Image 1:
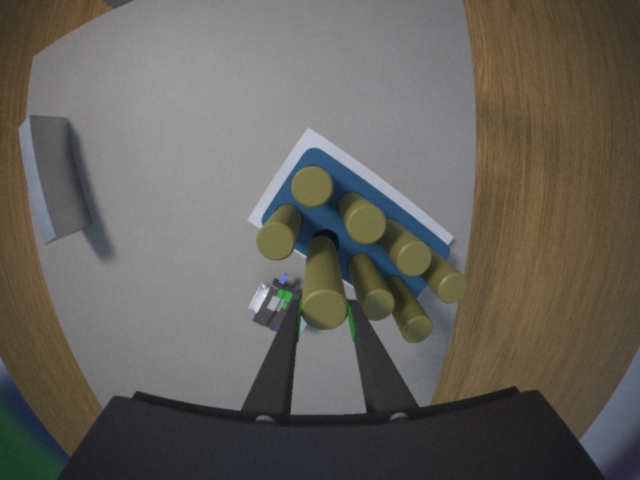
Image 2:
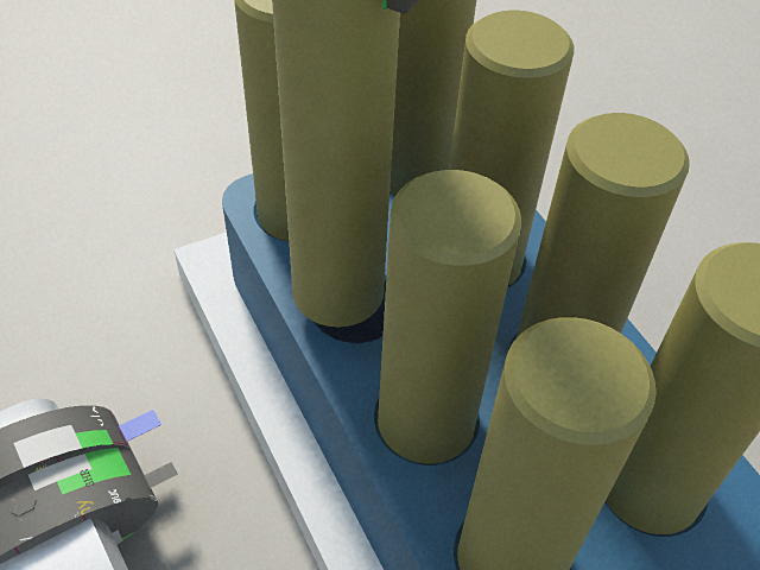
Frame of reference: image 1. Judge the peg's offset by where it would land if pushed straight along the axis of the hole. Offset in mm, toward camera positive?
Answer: -3 mm

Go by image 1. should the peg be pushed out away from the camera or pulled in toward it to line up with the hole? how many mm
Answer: pulled in toward the camera, 3 mm

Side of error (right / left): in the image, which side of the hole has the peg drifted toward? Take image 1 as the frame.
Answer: Left
